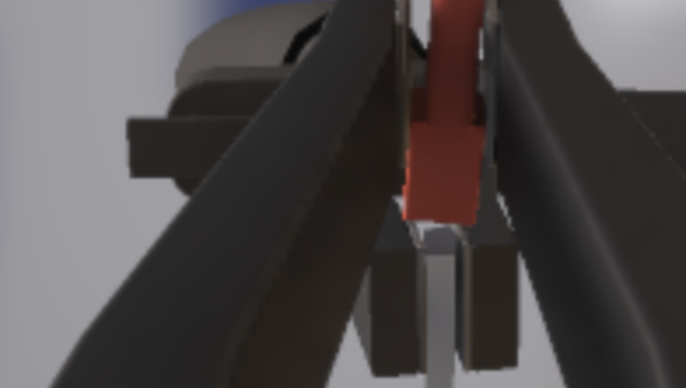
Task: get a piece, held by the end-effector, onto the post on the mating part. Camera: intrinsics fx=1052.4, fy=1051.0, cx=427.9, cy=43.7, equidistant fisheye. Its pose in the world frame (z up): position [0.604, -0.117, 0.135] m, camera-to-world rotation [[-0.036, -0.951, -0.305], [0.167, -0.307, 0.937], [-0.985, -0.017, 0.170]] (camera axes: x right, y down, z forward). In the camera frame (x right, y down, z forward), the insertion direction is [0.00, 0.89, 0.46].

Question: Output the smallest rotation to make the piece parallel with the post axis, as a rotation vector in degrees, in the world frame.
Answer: [-1, -3, -8]

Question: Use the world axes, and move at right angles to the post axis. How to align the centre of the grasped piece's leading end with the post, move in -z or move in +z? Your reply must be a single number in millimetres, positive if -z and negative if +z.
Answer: 0

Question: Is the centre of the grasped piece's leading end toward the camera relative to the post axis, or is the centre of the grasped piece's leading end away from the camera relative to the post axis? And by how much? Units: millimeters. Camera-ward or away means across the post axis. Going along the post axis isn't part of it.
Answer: 0 mm

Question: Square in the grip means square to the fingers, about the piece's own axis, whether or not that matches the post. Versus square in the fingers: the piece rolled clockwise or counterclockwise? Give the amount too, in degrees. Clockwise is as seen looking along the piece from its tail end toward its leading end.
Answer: 0.3 degrees counterclockwise

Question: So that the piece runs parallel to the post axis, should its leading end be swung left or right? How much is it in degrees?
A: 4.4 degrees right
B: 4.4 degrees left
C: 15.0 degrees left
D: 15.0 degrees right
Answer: A

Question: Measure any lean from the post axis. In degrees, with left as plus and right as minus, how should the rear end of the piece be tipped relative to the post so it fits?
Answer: +4.4°

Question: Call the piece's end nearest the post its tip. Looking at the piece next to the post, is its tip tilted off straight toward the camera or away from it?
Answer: Its tip is tilted off toward the camera.

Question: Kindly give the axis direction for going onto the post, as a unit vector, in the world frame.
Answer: [-0.99, 0.16, 0.06]

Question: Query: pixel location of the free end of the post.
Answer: x=439, y=241

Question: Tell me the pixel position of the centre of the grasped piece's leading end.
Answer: x=439, y=203

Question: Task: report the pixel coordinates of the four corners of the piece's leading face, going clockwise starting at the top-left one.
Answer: x=405, y=181, x=473, y=186, x=475, y=226, x=402, y=221

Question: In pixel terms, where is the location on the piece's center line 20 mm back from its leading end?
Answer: x=450, y=74

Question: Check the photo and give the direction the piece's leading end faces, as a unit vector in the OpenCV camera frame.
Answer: [-0.07, 0.93, 0.35]

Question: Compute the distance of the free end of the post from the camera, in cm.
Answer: 15.6 cm

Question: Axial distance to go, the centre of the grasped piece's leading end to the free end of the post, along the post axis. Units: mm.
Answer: 7 mm

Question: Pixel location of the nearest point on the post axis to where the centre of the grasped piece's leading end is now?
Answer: x=439, y=203

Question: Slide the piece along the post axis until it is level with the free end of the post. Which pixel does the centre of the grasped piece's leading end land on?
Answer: x=439, y=241
